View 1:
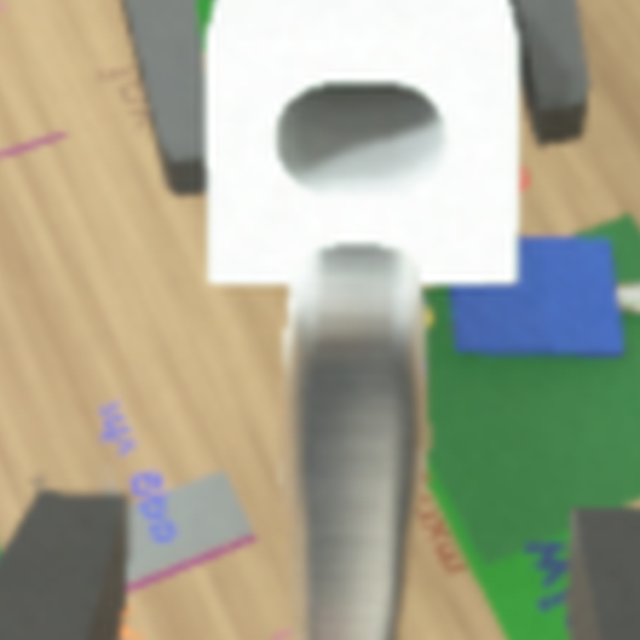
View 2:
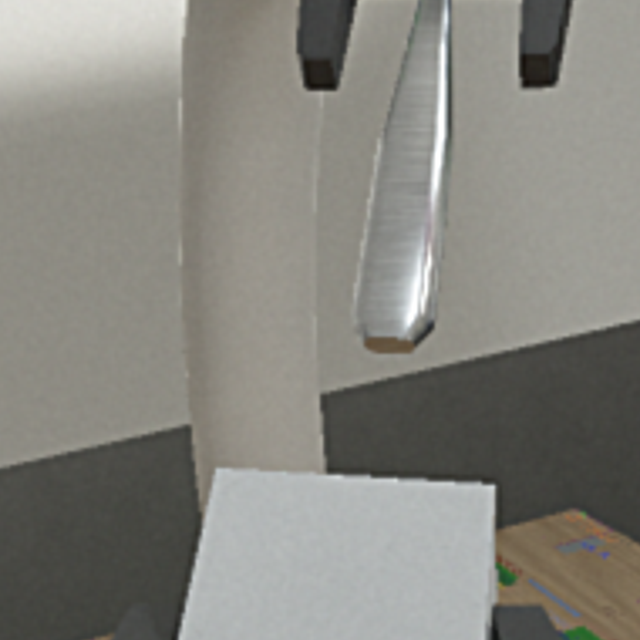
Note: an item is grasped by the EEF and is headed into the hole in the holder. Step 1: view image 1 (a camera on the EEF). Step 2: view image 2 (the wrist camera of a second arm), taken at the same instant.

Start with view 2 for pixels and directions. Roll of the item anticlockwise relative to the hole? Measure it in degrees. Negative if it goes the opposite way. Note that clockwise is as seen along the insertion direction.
0

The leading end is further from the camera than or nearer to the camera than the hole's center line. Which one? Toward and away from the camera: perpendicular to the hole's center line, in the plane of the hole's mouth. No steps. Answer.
further

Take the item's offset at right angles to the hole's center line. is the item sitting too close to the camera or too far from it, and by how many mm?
too far from the camera, 2.5 mm

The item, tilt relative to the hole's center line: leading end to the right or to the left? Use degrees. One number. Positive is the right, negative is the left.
0

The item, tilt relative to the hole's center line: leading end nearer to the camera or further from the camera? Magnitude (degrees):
0°
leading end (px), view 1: (357, 261)
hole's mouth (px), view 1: (360, 139)
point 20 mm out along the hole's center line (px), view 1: (359, 203)
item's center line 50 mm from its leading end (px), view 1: (349, 516)
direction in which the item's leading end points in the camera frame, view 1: [0.01, -0.21, 0.98]
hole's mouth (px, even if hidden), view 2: (361, 523)
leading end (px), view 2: (389, 345)
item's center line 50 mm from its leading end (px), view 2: (422, 95)
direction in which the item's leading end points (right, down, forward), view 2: [-0.13, 0.76, -0.64]
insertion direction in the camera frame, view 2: [-0.13, 0.76, -0.64]
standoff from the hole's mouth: 28.8 mm
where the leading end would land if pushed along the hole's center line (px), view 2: (364, 534)
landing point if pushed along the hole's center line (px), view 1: (360, 162)
